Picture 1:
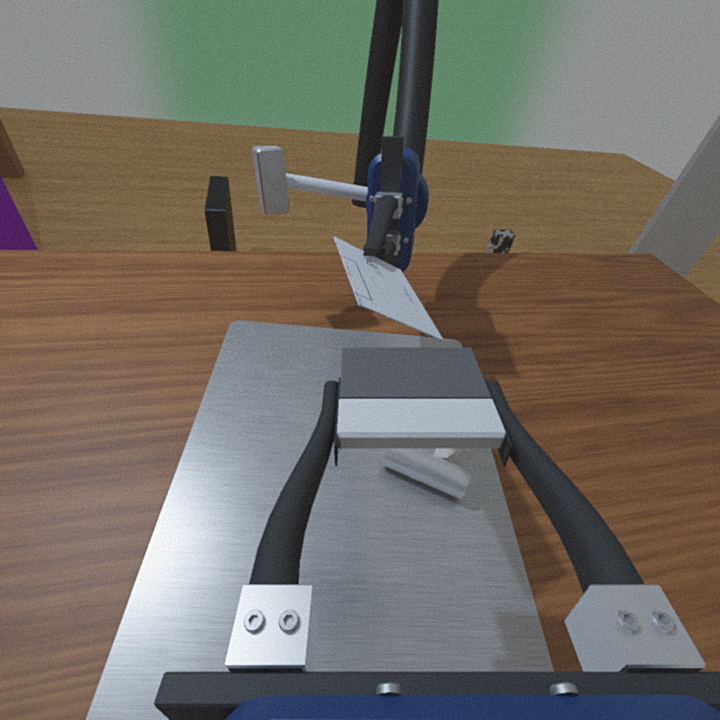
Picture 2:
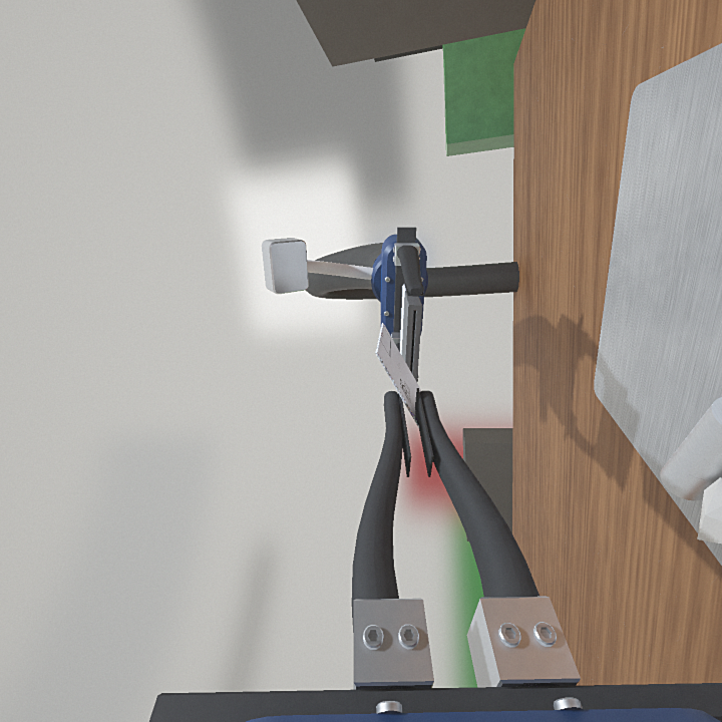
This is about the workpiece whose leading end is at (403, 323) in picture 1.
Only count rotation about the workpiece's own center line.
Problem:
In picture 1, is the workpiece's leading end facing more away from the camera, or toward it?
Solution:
Toward
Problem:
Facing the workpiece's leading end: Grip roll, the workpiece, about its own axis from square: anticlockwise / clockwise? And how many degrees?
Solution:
Clockwise, 30°
